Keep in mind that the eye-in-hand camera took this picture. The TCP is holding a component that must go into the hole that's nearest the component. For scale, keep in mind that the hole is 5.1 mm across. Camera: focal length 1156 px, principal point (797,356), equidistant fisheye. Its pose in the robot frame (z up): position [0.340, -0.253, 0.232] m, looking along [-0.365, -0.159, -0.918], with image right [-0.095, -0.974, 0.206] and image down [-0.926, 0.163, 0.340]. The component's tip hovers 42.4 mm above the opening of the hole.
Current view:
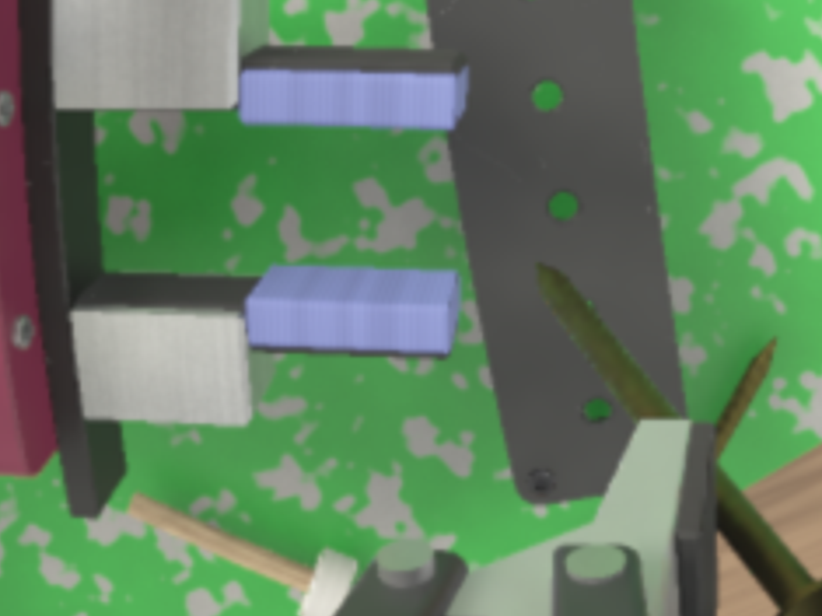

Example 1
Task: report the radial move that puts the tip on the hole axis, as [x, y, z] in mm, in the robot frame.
[-1.8, -4.1, 0.0]
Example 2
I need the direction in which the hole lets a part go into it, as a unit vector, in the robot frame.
[0.00, 0.00, -1.00]
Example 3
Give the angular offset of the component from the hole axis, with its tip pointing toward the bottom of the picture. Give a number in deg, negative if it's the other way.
-11
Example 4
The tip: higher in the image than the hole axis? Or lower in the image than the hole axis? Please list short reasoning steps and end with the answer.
Tip at (537,264), hole at (563,207)
Gap along the axis ≈ 42.4 mm
Pushed straight in, it lands at (539,201)
Its miss has a component of 7.5 px toward the top of the picture
Scale that way ≈ 5.45 px/mm
Offset = 7.5 / 5.45 = 1.4 mm
So: Higher
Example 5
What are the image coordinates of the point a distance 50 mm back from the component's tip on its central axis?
(682,451)
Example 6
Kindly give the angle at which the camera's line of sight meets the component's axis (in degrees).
31 degrees
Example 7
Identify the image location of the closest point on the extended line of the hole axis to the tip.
(567,271)
